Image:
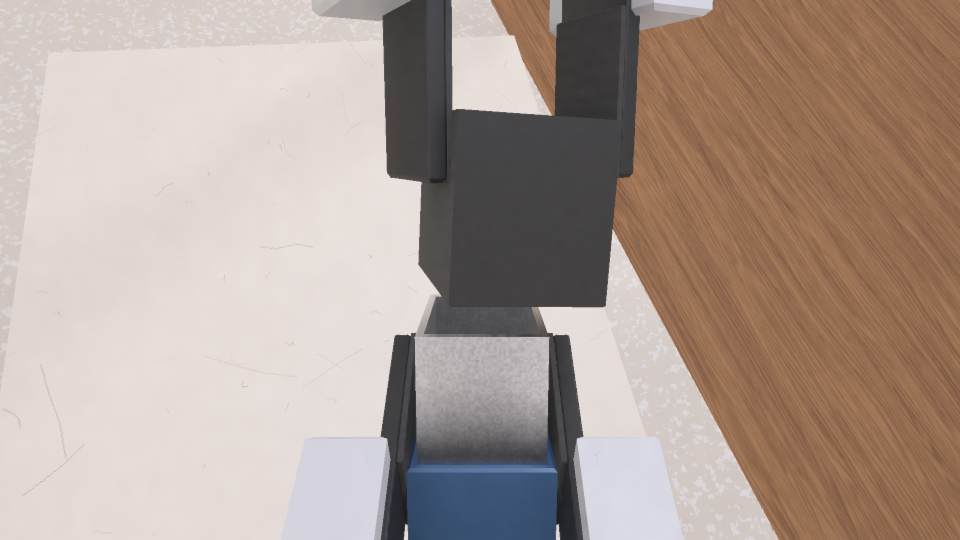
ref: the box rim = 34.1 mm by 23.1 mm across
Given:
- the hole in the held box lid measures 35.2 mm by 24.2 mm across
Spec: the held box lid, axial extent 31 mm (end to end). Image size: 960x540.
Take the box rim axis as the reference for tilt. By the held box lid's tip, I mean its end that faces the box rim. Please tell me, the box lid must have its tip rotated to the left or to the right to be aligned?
To the right.
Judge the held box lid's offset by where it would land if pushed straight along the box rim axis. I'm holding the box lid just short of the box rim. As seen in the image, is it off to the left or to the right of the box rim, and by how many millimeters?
To the right, 4 mm
